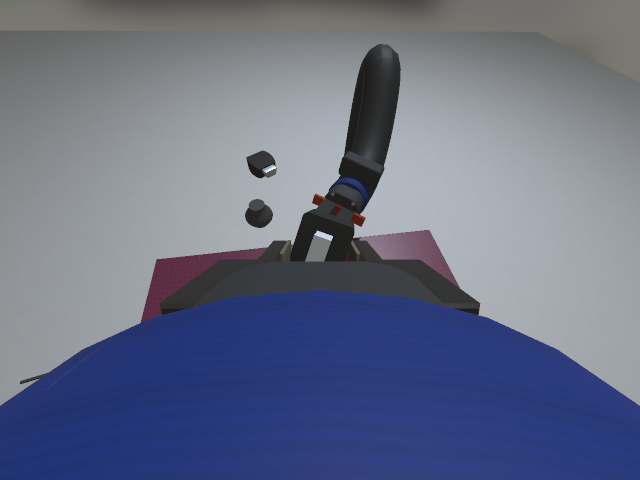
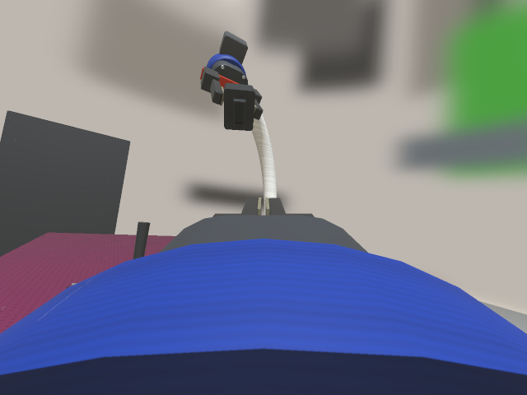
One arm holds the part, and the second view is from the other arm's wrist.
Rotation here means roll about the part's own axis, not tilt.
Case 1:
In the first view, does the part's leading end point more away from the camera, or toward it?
away
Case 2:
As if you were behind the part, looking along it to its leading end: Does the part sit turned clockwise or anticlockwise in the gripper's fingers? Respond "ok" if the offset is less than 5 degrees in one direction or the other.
clockwise
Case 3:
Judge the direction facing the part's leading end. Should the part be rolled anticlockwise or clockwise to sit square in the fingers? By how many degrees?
19 degrees clockwise
